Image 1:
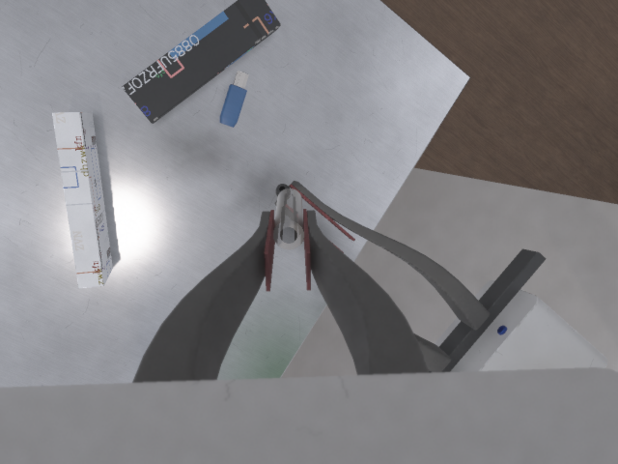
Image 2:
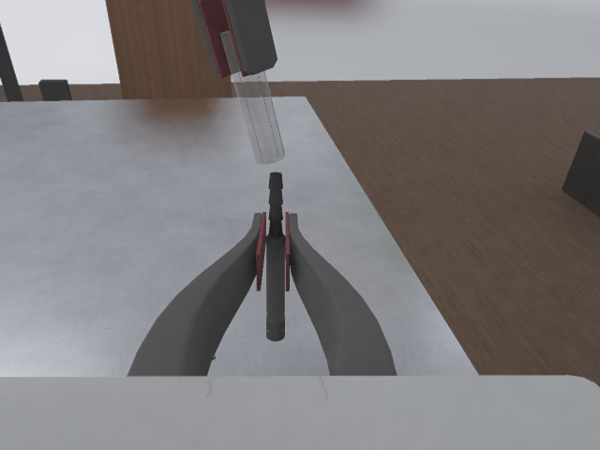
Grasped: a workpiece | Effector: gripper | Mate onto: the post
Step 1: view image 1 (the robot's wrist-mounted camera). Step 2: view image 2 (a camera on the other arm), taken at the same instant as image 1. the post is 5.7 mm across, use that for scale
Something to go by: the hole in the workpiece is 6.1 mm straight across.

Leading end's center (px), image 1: (289, 200)
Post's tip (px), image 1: (282, 189)
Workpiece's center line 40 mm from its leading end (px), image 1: (288, 231)
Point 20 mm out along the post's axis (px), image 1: (281, 187)
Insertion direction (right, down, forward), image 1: [-0.04, -0.05, 1.00]
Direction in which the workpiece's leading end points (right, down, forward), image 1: [-0.03, -0.35, 0.94]
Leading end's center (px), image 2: (270, 158)
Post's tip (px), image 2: (275, 173)
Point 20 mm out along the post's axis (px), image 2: (276, 118)
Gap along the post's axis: 6.2 mm
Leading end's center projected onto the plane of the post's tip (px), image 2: (270, 175)
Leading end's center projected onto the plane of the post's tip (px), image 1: (289, 200)

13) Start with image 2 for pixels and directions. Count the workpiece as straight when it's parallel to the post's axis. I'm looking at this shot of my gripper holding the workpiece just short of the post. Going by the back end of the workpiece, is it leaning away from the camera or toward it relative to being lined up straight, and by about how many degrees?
Toward the camera, 11°

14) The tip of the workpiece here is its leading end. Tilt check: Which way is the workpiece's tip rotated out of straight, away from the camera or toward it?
The tip is rotated 11° away from the camera.

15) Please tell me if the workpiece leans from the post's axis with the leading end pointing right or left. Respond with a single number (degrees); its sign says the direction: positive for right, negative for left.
14

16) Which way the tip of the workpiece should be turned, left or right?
It should be turned to the left.

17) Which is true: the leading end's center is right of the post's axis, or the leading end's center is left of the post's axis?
Left

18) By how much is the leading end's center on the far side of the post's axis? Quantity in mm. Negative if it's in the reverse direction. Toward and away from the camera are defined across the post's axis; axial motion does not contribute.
-5.7

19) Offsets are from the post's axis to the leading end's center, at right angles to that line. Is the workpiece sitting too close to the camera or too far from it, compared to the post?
Too close

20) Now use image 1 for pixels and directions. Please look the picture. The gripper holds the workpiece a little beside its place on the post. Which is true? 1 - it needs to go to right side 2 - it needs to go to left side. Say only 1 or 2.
2

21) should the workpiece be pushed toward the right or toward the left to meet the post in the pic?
toward the left

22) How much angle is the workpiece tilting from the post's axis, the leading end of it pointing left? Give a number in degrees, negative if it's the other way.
-1
